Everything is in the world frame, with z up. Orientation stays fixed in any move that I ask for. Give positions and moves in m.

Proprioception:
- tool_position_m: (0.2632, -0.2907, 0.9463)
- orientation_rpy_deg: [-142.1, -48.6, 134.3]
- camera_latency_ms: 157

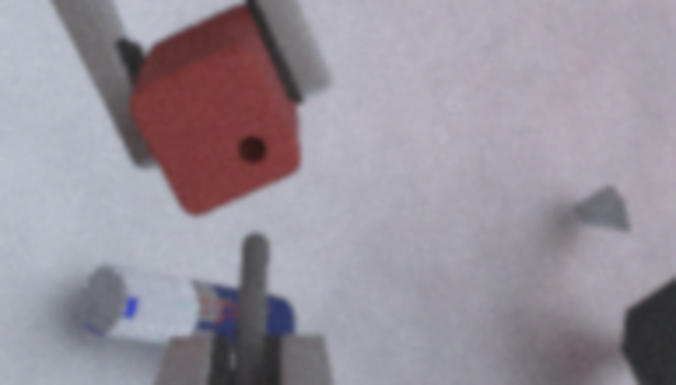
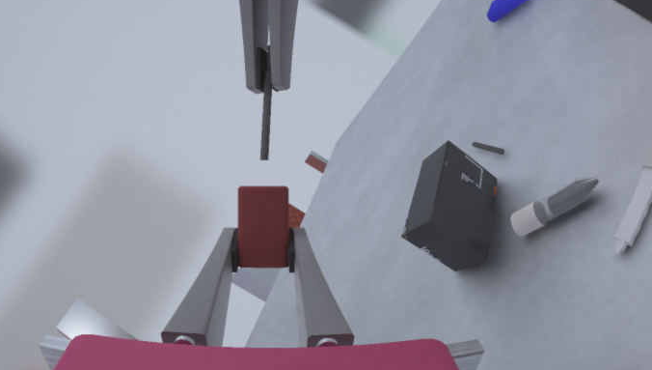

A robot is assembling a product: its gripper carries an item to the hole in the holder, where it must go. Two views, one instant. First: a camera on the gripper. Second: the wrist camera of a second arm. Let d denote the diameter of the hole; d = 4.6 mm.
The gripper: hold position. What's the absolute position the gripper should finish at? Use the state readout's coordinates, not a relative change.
(0.2632, -0.2907, 0.9463)

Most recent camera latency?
157 ms
